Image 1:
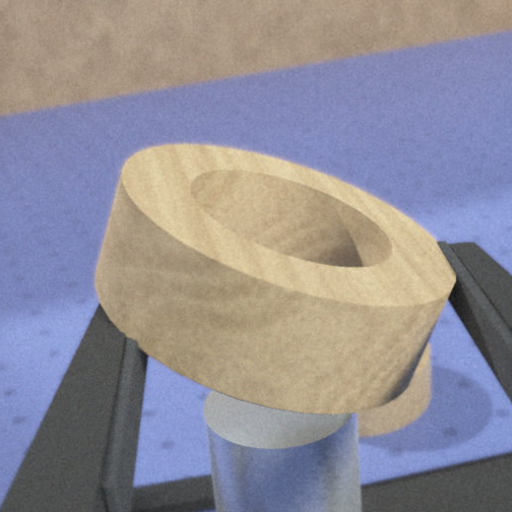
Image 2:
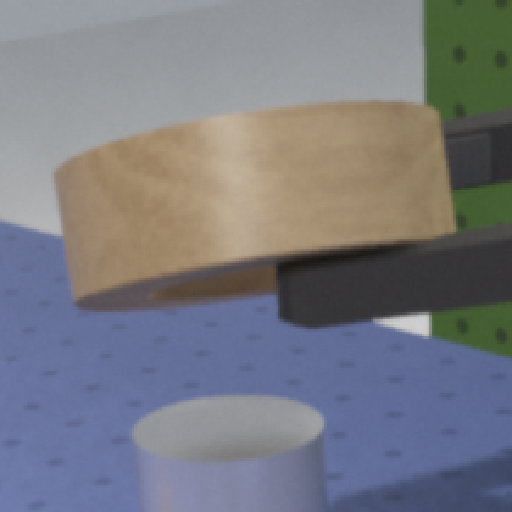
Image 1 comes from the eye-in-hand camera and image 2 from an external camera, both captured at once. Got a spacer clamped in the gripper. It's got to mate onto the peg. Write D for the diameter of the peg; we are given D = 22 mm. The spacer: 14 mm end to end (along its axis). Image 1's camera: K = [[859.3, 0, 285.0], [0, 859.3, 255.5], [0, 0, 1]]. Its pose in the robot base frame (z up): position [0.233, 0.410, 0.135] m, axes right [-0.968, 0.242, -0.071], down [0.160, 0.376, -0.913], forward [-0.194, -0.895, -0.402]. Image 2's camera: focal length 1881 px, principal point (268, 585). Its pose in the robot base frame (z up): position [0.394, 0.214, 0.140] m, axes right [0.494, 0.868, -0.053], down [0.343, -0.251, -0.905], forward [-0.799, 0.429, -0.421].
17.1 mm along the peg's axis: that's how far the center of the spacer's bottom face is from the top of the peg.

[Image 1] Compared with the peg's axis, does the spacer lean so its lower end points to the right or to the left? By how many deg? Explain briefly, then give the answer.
Lower end at (258, 313)
10 mm back along its center line: (281, 245)
If it were straight, that would be at (251, 242)
The difference has a component of 29.7 px to the right
At about 7.97 px/mm, that's 29.7 / 7.97 = 3.7 mm
Its rear end leans asin(3.7 / 10) = 22° that way, so its lower end points to the left
=> left, 22 degrees
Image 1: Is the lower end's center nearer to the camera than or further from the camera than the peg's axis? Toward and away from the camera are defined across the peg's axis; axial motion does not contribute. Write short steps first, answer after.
Image 1: lower end at (258, 313), peg at (279, 401)
Image 2: lower end at (266, 278), peg at (228, 427)
Let g be the gap along the axis, d the offset away from image 1's camera, and s the offset to the right in image 1
s ≈ -1.8 mm
In image 1 it looks 11.6 mm out along the axis: 0.84 g + 0.55 d = 11.6
In image 2 it looks 5.3 mm across the axis (right is positive): -0.96 d - 0.29 s = 5.3
Solving: g = 17.1 mm, d = -5.0 mm
=> nearer
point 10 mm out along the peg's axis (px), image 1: (274, 341)
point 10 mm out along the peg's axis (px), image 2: (222, 343)
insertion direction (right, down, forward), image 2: [0.05, 0.91, 0.42]
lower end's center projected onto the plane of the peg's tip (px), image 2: (274, 425)
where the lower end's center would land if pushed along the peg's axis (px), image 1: (268, 423)
